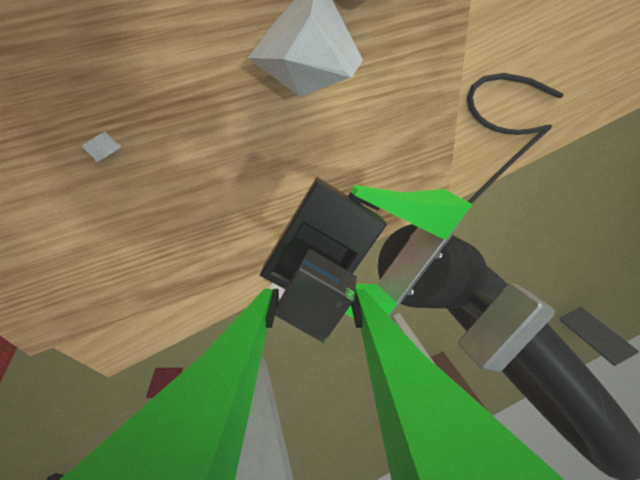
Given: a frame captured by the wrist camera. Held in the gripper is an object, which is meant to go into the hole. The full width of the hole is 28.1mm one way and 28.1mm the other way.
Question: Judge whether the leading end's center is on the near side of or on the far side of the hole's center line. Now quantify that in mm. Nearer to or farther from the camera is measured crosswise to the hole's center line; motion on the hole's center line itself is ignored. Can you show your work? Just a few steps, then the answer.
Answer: Leading end at (320, 282), hole at (314, 263)
Gap along the axis ≈ 7.3 mm
Pushed straight in, it lands at (319, 276)
Its miss has a component of 12.6 px to the far side
Scale that way ≈ 1.94 px/mm
Offset = 12.6 / 1.94 = 6.5 mm
Final answer: Far side, 6.5 mm

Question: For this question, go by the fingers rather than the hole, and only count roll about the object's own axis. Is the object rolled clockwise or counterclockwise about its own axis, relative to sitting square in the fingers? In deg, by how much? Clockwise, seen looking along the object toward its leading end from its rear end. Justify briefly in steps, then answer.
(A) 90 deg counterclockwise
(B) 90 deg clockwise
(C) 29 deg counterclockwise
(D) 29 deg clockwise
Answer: Across its leading end, its midline runs from (298, 270) to (341, 295)
Square in the fingers, that would run from (295, 280) to (345, 284)
So it's rolled about 29° clockwise
Final answer: D

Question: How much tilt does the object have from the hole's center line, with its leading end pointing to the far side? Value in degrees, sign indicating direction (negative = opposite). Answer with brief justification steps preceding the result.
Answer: Leading end at (320, 282)
20 mm back along its center line: (312, 305)
If it were straight, that would be at (320, 304)
The difference has a component of 0.4 px to the far side
At about 2.24 px/mm, that's 0.4 / 2.24 = 0.2 mm
Its rear end leans asin(0.2 / 20) = 1° that way, so its leading end points to the near side
Final answer: -1

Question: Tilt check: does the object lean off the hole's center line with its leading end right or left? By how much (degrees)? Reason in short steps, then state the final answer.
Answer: Leading end at (320, 282)
20 mm back along its center line: (312, 305)
If it were straight, that would be at (320, 304)
The difference has a component of 8.1 px left
At about 2.52 px/mm, that's 8.1 / 2.52 = 3.2 mm
Its rear end leans asin(3.2 / 20) = 9° that way, so its leading end points right
Final answer: Right, 9 deg

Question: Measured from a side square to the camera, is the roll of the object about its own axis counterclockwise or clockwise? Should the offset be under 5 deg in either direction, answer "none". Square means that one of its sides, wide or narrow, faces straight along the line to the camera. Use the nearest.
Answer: Clockwise

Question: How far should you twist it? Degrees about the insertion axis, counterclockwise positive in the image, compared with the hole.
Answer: -2

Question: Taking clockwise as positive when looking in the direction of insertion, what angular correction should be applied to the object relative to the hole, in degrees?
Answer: 2°

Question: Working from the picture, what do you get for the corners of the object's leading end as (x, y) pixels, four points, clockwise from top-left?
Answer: (310, 249), (355, 276), (329, 313), (286, 289)

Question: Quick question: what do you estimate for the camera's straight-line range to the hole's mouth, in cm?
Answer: 14.9 cm
